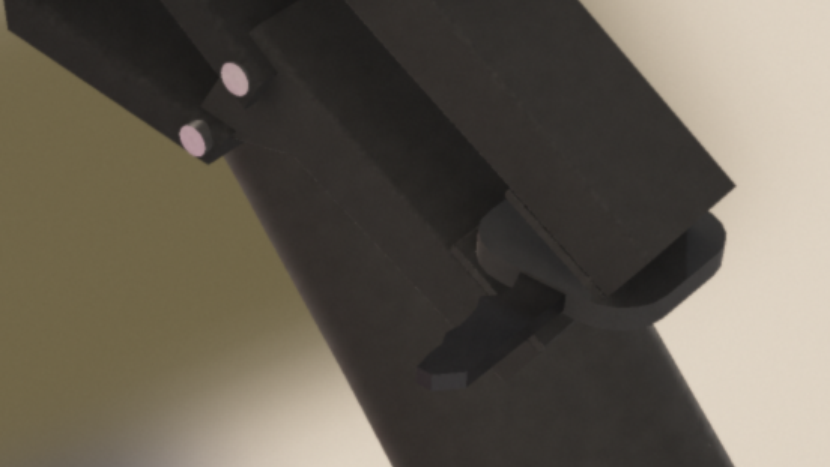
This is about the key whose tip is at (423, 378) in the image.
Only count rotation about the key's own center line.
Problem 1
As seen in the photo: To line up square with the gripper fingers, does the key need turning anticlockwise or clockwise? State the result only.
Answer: Clockwise

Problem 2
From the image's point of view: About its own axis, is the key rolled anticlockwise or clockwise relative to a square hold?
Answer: Anticlockwise

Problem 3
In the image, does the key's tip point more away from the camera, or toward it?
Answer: Toward

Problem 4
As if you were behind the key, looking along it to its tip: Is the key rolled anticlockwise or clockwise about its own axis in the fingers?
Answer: Clockwise

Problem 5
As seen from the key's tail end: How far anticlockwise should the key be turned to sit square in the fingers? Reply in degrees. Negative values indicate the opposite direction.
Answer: 32
